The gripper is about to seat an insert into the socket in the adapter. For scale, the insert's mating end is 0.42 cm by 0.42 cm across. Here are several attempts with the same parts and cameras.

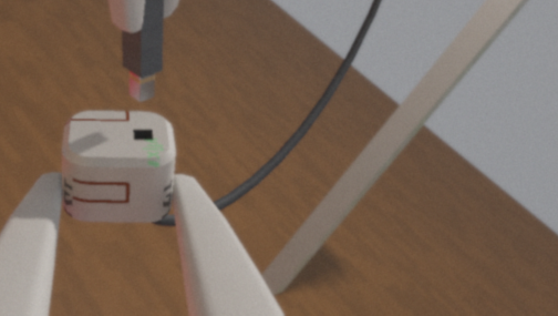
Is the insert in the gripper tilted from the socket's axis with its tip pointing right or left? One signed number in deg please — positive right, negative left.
2
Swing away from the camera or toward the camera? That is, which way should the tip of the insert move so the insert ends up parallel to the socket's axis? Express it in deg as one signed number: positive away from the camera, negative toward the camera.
0
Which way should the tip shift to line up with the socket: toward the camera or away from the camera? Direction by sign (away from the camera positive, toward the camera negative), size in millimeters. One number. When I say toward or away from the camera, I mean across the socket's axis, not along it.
-7.1

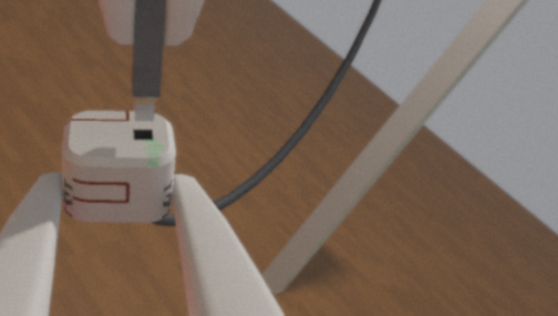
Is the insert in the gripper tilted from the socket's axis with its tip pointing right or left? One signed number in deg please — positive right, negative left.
0
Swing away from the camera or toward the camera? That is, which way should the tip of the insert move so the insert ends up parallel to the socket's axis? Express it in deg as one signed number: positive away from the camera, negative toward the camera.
0
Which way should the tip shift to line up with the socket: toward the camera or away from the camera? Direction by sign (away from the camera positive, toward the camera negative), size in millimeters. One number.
0.0

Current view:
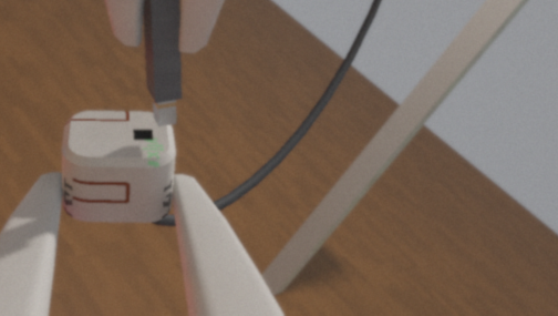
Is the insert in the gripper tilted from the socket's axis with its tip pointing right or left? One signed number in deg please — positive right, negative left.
5
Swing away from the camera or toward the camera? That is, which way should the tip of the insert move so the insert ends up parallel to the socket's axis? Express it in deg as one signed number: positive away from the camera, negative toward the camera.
-1
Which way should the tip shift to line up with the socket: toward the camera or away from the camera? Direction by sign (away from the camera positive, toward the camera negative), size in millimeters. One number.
0.0

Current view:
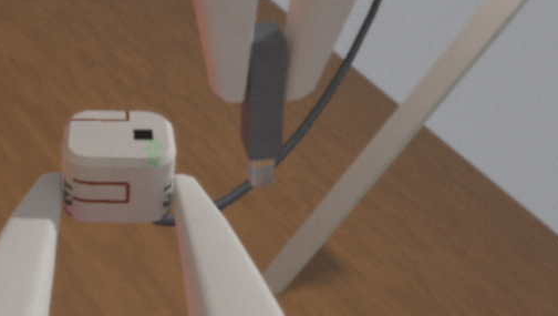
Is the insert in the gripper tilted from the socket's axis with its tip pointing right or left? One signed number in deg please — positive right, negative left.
6
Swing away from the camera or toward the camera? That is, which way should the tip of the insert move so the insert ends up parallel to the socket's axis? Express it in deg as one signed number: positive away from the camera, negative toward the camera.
-1
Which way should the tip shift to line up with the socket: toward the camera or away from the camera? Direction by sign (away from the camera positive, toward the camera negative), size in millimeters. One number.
19.3

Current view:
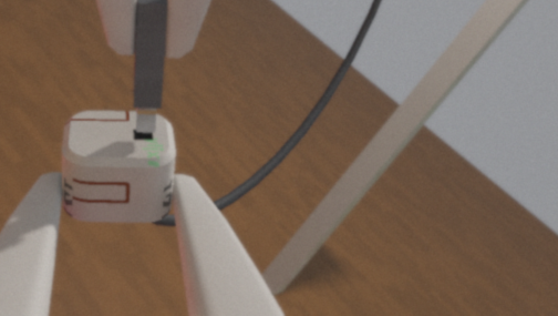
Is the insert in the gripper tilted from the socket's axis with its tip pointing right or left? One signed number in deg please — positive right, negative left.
0
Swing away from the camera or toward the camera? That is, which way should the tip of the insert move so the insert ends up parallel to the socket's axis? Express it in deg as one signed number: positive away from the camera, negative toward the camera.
0
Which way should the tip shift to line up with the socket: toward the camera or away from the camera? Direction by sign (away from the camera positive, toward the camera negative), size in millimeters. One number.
0.9

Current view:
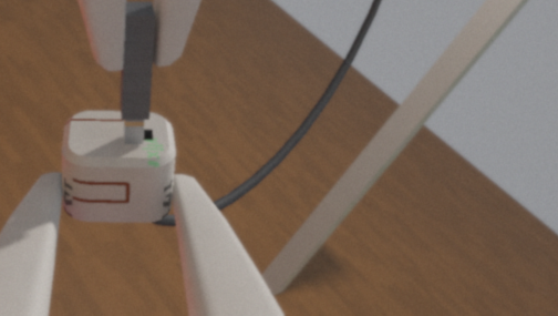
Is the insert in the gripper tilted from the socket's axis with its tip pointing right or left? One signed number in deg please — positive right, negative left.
0
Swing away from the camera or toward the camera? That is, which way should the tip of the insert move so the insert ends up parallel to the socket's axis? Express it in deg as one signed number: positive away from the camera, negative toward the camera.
0
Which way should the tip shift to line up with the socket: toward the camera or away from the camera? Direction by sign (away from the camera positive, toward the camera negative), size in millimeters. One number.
2.5

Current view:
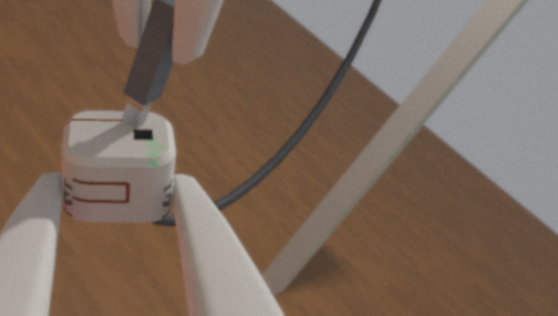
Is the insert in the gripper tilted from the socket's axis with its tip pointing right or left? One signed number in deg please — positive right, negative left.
-14
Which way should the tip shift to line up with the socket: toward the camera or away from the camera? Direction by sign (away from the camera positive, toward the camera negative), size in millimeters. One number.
-4.2

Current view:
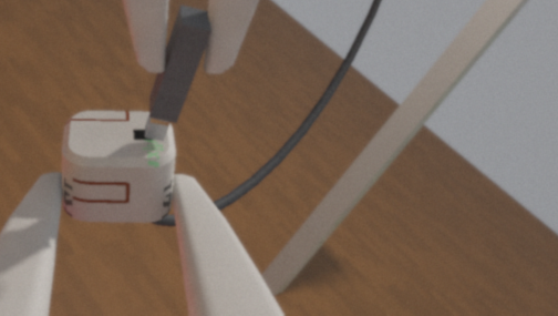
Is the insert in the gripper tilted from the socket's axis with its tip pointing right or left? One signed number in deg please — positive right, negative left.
-13
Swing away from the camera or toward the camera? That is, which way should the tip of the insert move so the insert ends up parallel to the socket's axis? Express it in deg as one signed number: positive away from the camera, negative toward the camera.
-8
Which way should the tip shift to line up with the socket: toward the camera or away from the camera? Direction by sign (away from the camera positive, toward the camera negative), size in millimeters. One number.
1.8
